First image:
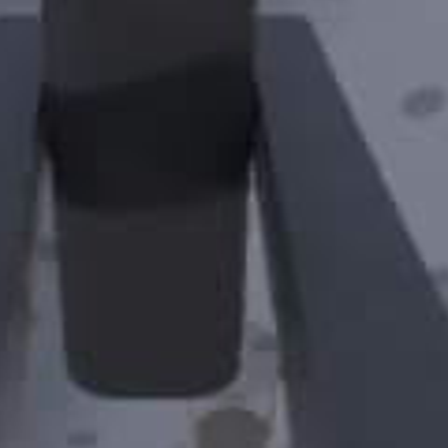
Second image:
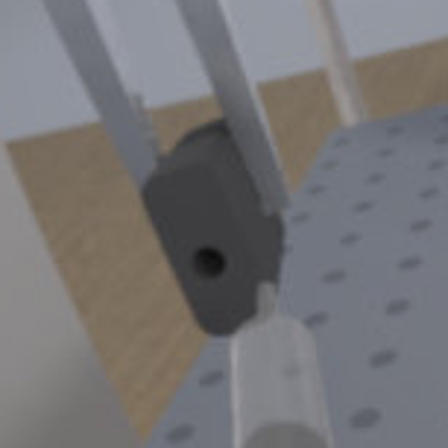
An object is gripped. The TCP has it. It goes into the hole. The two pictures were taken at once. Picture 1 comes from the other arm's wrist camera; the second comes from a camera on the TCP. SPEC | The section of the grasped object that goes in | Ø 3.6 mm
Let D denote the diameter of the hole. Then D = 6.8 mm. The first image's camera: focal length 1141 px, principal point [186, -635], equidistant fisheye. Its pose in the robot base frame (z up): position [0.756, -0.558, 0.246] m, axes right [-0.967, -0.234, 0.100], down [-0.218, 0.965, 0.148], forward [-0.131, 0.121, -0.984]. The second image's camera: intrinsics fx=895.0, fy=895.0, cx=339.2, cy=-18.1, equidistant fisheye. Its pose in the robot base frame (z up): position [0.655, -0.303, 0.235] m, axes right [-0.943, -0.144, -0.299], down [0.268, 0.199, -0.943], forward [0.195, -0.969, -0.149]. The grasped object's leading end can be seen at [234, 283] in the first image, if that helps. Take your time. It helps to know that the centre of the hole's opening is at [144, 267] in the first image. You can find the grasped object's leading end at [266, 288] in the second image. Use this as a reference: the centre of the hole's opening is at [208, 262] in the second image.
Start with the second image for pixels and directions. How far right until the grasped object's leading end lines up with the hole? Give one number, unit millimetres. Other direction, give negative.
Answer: -11.9

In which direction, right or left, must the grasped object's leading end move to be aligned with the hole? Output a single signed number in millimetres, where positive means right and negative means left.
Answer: -11.9

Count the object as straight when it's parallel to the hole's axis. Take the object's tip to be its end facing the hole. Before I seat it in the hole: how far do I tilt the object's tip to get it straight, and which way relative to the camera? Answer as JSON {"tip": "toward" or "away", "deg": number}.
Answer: {"tip": "away", "deg": 8}

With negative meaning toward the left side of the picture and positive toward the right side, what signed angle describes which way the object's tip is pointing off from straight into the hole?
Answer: -8°

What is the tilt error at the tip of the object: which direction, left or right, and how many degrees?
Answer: Left, 8°
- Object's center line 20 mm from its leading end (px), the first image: [233, 357]
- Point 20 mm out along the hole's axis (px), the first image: [146, 372]
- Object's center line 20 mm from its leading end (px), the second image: [272, 346]
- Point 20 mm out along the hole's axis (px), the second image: [195, 298]
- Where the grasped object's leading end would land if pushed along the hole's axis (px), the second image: [269, 272]
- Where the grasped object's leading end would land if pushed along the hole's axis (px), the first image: [236, 231]
